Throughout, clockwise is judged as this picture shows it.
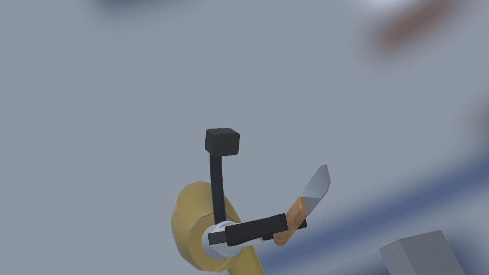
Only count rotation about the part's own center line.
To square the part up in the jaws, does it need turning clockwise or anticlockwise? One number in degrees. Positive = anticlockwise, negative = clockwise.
16
